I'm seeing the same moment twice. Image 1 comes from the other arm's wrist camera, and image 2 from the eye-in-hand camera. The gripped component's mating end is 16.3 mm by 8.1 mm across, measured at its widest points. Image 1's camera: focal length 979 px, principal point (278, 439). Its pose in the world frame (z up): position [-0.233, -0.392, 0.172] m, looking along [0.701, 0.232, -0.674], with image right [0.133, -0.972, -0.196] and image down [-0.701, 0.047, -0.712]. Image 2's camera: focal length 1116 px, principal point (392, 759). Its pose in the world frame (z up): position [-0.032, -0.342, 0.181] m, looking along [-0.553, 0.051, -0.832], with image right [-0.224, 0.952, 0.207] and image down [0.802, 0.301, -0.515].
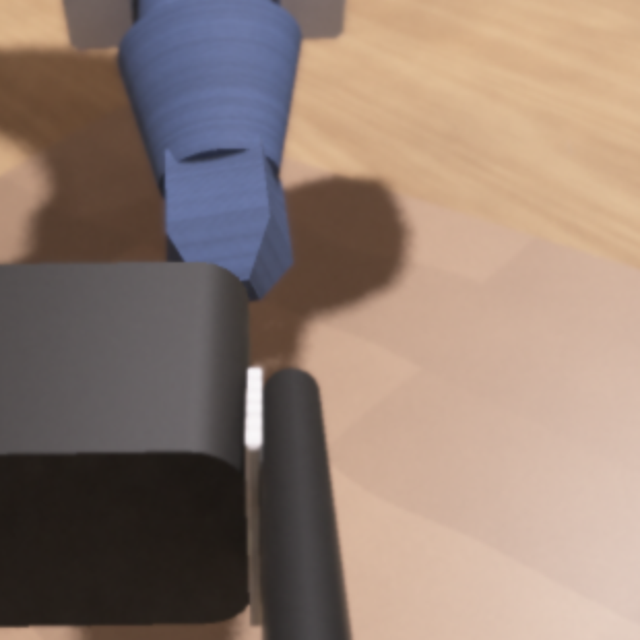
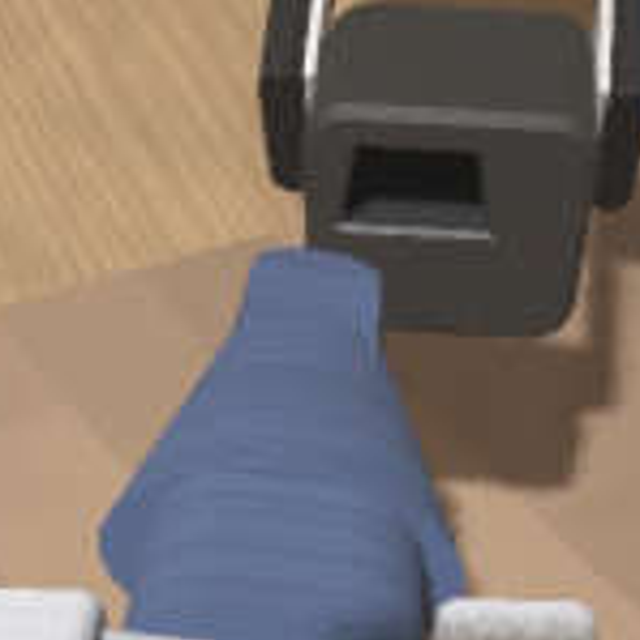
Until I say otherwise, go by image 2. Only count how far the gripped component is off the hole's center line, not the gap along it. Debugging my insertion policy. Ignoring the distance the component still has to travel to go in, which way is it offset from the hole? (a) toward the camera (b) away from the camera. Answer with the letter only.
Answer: b

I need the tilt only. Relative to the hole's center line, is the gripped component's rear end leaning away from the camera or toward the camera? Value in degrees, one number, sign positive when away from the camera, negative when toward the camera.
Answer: -6

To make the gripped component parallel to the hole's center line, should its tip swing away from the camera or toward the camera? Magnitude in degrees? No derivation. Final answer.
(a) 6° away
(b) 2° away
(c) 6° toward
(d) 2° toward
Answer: c

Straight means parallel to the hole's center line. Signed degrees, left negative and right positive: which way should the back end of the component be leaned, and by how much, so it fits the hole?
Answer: -3°

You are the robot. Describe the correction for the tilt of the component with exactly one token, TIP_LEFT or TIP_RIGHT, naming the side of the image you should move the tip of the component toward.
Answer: TIP_RIGHT

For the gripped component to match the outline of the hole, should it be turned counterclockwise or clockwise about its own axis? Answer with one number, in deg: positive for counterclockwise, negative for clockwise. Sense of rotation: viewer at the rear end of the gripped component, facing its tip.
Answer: 8

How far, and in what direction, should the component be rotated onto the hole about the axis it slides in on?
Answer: 8 degrees counterclockwise
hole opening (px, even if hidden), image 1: (133, 320)
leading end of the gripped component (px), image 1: (227, 294)
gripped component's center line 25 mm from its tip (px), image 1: (217, 163)
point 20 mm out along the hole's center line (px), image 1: (147, 215)
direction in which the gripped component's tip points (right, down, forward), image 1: [0.08, 0.79, -0.61]
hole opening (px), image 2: (415, 193)
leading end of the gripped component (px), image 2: (317, 267)
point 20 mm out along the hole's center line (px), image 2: (403, 293)
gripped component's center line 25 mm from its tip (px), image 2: (304, 386)
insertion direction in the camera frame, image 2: [0.07, -0.81, 0.59]
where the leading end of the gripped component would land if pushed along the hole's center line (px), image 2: (327, 222)
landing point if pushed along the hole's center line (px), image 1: (226, 346)

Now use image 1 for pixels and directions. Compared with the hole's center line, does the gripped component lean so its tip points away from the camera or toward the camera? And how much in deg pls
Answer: away, 5°

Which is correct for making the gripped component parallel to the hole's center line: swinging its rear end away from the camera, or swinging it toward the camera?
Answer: away
